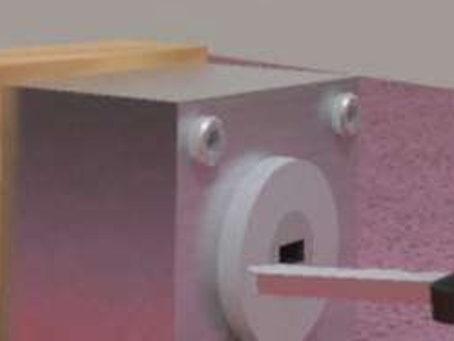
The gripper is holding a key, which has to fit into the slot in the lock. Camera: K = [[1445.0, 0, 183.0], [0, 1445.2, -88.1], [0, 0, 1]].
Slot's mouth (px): (291, 253)
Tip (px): (250, 277)
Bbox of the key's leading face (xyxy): [245, 266, 255, 289]
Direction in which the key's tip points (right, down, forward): [-0.81, 0.10, 0.58]
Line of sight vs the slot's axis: 59°
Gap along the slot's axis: 3.7 mm
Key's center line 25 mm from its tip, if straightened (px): (426, 310)
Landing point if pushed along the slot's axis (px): (226, 273)

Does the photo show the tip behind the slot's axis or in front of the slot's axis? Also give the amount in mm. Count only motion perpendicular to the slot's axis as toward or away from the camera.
In front, 15.6 mm

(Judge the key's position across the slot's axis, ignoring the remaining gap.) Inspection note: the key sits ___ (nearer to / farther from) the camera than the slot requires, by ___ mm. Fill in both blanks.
Nearer to, 15.6 mm

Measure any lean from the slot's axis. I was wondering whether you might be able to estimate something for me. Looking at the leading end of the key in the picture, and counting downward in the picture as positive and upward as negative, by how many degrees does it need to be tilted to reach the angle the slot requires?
-6°

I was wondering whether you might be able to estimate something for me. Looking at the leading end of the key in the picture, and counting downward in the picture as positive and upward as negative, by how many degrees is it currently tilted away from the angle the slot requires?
+6°
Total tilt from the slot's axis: 6°
